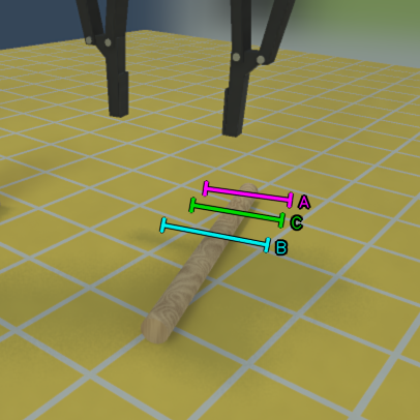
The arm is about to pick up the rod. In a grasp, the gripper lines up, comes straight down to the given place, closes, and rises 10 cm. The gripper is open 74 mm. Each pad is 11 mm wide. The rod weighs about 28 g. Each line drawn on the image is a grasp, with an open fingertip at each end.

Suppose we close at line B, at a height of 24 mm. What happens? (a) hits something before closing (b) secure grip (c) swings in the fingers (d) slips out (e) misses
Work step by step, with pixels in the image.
Open fingertips: [163, 225] and [267, 244]
Way in: clear.
Between the pads: nothing. They close 7 mm short of it.
Answer: e
